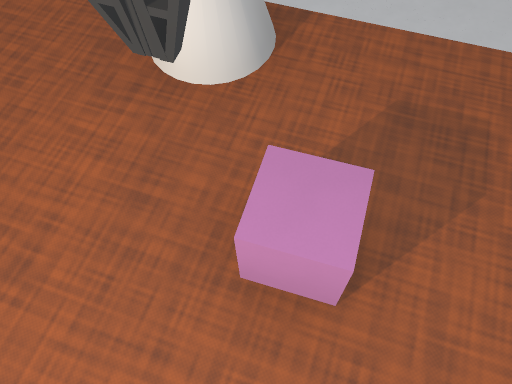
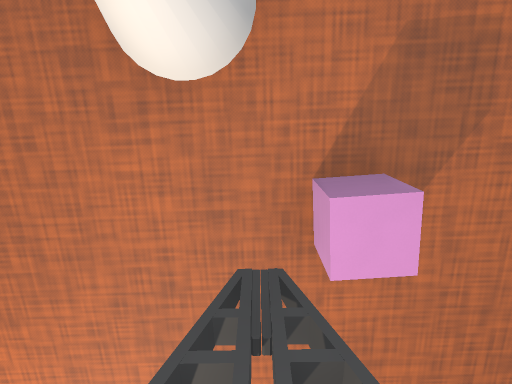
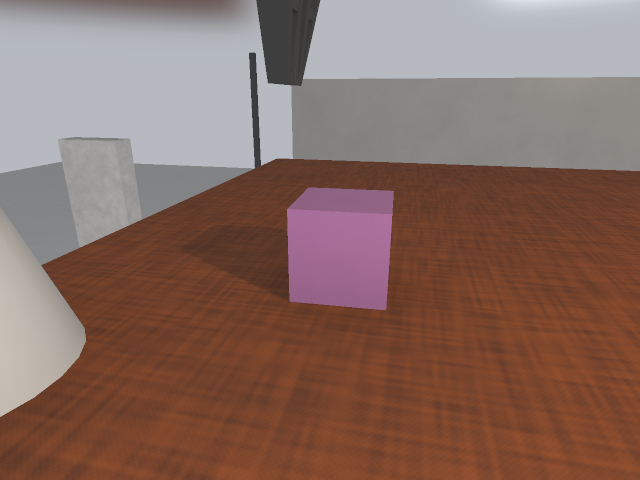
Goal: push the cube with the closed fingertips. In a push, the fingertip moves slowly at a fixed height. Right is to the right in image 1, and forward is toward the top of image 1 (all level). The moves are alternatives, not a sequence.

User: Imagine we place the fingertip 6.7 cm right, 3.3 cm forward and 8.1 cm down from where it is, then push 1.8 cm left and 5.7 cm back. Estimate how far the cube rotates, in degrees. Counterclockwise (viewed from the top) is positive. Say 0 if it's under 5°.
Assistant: 0

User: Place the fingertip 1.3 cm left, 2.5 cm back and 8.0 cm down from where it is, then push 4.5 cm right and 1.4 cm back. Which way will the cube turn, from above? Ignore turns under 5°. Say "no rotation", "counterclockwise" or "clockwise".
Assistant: counterclockwise

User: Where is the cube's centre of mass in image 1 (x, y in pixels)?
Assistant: [302, 227]

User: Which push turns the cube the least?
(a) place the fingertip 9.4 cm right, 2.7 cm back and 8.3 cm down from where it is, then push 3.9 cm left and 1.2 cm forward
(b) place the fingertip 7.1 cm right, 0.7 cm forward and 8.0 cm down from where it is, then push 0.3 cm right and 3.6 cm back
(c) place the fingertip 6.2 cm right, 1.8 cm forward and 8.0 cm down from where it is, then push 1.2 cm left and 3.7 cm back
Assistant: (c)

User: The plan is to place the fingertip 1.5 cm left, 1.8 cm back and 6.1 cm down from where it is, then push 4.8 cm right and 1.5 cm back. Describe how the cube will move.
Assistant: It slides, and turns counterclockwise by about 15° (seen from above).

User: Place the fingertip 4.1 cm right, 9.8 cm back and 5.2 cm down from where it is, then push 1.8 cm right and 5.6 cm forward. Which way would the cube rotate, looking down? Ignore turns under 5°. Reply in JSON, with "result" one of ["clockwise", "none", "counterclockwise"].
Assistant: {"result": "counterclockwise"}

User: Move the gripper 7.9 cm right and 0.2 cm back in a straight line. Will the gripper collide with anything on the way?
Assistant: No

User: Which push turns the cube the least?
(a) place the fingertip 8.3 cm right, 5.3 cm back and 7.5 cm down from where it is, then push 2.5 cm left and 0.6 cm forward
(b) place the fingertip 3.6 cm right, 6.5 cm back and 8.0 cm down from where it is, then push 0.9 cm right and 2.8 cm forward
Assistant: (b)

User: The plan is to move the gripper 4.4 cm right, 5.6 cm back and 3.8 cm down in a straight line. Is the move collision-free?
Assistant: Yes.
